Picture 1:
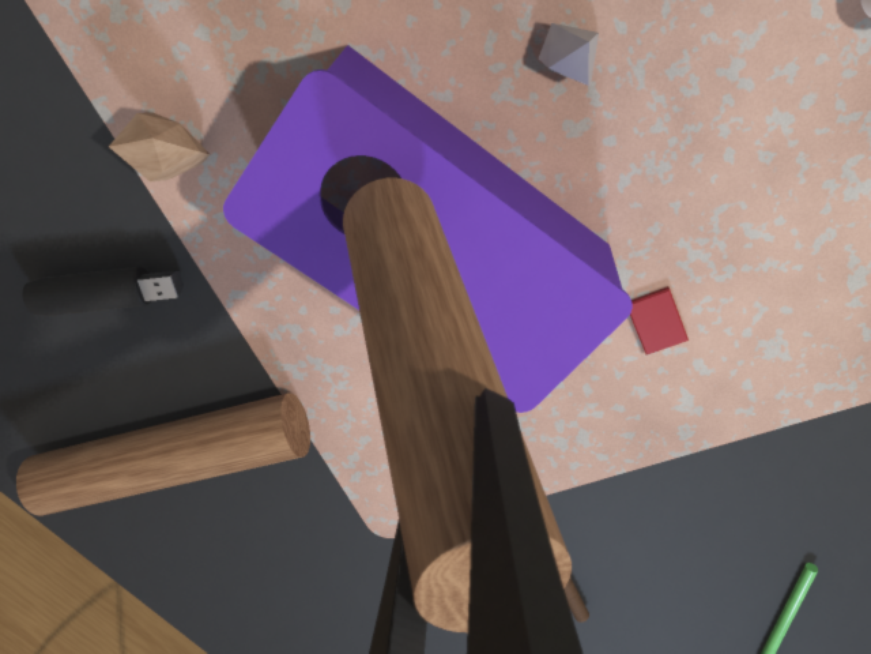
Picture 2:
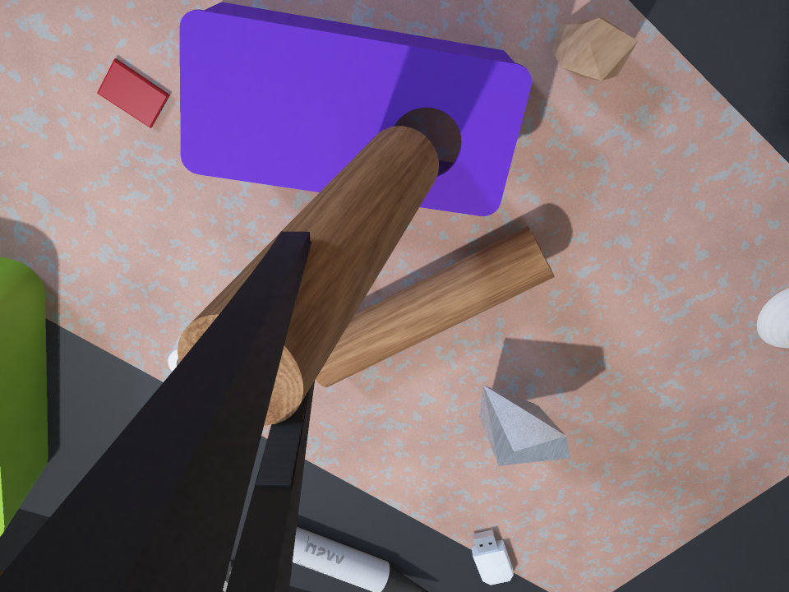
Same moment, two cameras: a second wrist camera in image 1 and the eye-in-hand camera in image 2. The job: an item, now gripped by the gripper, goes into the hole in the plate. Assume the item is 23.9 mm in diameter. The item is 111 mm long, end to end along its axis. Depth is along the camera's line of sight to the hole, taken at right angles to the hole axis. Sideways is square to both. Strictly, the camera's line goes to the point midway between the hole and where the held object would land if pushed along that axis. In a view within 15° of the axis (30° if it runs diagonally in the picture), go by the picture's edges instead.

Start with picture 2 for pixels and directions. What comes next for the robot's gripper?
Swing the item's rear end 15.8° to the right, pivoting on its tip. Move the item 8.2 mm to the right and 1.8 mm toward the viewer. Then guide it straight in.
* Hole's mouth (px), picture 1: x=363, y=198
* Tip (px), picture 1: x=389, y=220
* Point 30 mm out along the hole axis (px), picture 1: x=345, y=245
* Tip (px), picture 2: x=402, y=163
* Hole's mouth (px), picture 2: x=425, y=144
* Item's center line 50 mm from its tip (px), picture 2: x=351, y=228
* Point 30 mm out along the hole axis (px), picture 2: x=430, y=175
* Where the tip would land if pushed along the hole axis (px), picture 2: x=401, y=152
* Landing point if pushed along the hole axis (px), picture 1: x=394, y=204
